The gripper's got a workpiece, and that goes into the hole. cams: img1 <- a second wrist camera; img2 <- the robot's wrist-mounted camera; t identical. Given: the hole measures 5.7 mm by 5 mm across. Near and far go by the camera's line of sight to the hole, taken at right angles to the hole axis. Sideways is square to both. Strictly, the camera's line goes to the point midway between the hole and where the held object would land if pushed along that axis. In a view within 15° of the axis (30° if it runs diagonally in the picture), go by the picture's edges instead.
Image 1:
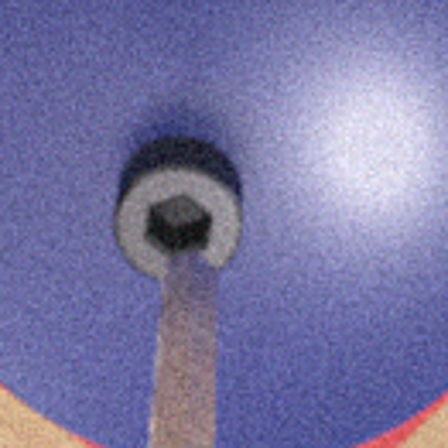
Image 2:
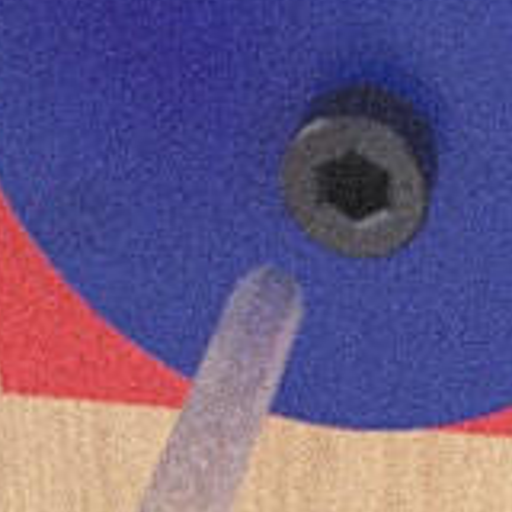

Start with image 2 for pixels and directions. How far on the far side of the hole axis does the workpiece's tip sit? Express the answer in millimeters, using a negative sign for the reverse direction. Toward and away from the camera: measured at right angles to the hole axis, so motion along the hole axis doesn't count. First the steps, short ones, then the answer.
Image 2: leading end at (271, 294), hole at (354, 191)
Image 1: leading end at (190, 277), hole at (178, 227)
Let g be the gap along the axis, d the offset away from image 2's camera, and s the offset to the right in image 2
s ≈ -3.0 mm
In image 2 it looks 9.1 mm out along the axis: 0.43 g + 0.9 d + 0.02 s = 9.1
In image 1 it looks 4.0 mm out along the axis: 0.43 g - 0.76 d + 0.49 s = 4.0
Solving: g = 16.6 mm, d = 2.2 mm
=> +2.2
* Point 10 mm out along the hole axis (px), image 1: (174, 278)
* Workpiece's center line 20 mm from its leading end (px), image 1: (183, 401)
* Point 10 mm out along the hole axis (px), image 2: (334, 246)
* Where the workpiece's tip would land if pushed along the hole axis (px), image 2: (309, 199)
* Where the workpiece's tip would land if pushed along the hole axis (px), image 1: (194, 193)

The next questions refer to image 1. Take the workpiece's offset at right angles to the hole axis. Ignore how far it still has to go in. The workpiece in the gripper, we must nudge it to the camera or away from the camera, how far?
Away from the camera, 3.5 mm.

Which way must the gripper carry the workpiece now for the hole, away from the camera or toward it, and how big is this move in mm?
Away from the camera, 3.5 mm.
